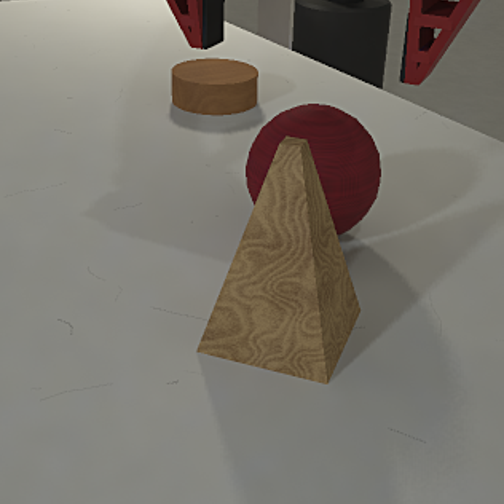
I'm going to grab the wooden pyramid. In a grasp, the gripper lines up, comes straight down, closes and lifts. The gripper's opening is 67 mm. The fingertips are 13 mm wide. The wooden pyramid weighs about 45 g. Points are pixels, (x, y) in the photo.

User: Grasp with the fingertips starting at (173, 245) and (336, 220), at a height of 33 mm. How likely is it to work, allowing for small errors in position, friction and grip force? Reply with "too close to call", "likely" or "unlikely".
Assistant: unlikely
